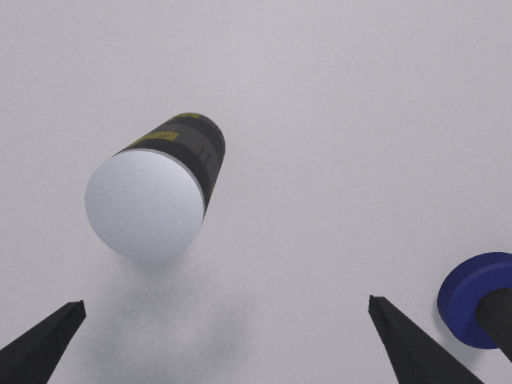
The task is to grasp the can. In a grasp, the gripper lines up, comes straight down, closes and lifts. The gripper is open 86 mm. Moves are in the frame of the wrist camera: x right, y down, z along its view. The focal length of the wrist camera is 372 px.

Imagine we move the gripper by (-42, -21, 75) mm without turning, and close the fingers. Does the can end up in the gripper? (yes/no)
yes
